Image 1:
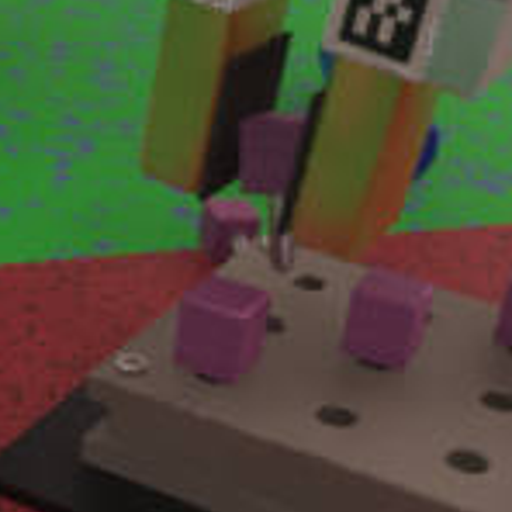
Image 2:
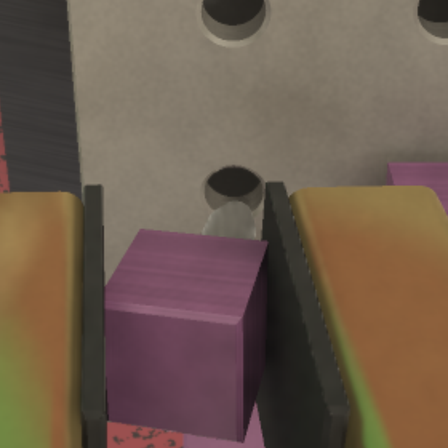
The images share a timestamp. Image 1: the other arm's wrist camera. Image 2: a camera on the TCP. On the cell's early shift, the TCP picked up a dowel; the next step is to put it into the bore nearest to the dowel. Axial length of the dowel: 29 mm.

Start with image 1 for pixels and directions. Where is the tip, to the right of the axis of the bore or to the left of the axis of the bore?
Right
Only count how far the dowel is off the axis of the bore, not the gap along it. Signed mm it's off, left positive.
-1.4 mm
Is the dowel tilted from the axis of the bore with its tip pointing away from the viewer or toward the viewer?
Toward
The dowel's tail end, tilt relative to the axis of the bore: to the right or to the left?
Left
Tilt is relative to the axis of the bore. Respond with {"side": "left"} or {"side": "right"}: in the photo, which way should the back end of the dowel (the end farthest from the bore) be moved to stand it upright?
{"side": "right"}
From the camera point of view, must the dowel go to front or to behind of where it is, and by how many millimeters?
To front, 3.3 mm
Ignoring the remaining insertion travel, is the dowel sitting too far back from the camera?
Yes.
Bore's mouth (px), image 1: [265, 323]
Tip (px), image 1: [281, 270]
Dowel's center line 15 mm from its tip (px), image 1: [282, 192]
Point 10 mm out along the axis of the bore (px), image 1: [273, 277]
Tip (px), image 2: [236, 215]
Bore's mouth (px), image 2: [233, 194]
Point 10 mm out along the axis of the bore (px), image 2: [234, 243]
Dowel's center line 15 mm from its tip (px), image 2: [206, 286]
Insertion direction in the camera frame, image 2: [0.10, -0.44, 0.89]
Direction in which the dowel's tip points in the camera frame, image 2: [0.30, -0.33, 0.89]
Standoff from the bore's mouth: 10.1 mm
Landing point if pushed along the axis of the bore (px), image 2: [235, 168]
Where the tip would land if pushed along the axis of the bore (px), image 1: [273, 316]
